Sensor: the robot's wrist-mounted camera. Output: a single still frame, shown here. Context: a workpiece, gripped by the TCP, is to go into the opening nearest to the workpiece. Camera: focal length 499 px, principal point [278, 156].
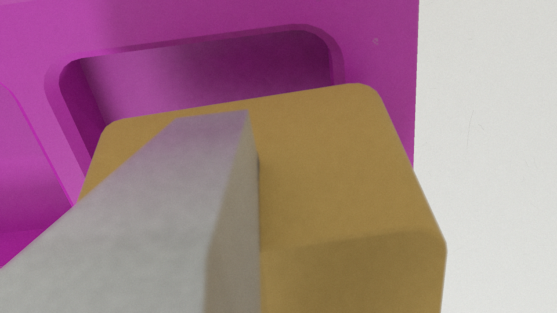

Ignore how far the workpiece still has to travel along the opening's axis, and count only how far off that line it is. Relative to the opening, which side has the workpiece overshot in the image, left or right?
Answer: Right
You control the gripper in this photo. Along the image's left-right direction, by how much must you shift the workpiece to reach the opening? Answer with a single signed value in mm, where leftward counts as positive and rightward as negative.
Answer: +9.7 mm
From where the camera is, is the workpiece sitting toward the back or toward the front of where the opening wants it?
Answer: back
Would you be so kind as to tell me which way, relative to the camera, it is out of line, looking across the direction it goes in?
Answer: Away from the camera
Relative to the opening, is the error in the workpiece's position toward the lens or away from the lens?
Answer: Away from the lens
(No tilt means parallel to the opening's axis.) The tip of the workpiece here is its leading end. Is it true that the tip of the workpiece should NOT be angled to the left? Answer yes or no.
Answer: yes
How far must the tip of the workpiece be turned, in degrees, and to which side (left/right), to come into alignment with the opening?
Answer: 3.7 degrees, right
